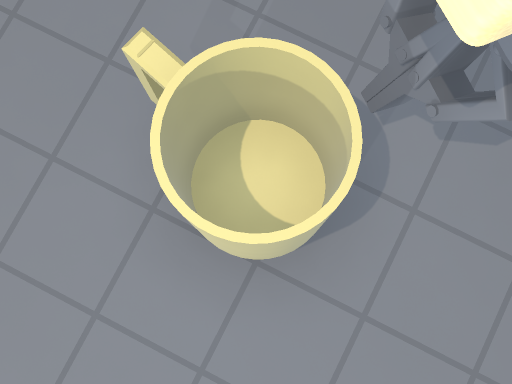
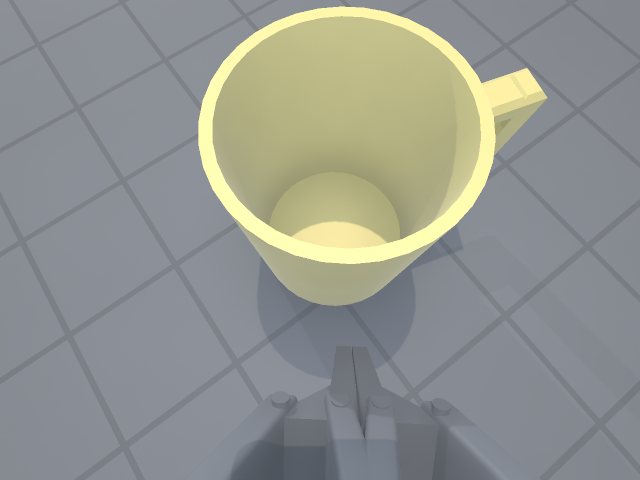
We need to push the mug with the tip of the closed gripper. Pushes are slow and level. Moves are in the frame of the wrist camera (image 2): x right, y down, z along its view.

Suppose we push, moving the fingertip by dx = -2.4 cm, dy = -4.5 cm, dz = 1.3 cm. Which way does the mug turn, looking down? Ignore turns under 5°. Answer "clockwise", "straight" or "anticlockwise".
clockwise
